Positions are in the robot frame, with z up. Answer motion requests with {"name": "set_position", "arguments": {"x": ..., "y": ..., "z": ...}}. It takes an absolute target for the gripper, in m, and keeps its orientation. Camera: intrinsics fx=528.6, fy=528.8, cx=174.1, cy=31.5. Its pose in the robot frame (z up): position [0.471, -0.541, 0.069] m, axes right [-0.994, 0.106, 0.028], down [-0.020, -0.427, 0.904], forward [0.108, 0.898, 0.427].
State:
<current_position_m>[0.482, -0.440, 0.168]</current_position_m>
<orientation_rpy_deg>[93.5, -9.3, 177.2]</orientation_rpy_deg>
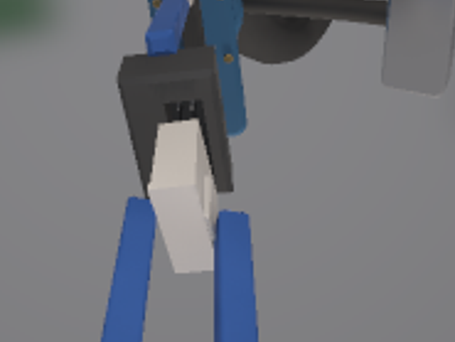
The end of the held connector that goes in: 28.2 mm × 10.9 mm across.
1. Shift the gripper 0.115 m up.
{"name": "set_position", "arguments": {"x": 0.482, "y": -0.440, "z": 0.283}}
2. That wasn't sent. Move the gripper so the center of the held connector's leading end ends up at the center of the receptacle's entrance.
{"name": "set_position", "arguments": {"x": 0.482, "y": -0.431, "z": 0.168}}
